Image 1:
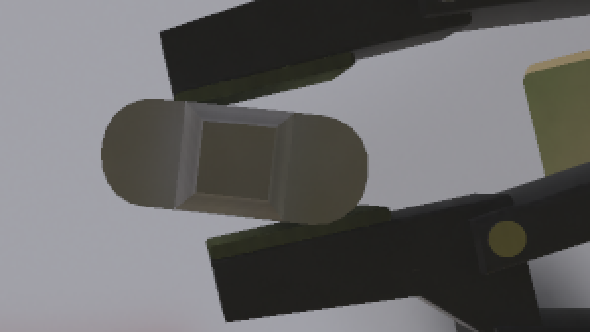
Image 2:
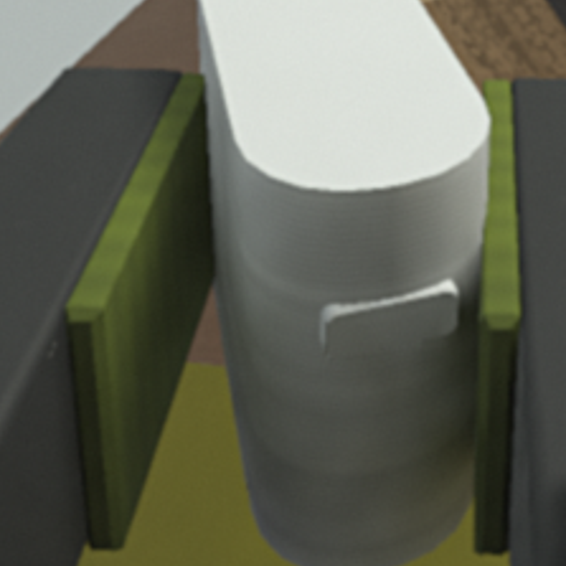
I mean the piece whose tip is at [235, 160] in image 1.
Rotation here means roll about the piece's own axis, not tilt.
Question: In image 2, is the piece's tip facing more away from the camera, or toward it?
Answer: Away

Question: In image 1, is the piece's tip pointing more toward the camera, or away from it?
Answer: Toward

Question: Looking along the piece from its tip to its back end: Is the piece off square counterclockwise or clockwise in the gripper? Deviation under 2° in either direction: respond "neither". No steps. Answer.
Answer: Clockwise
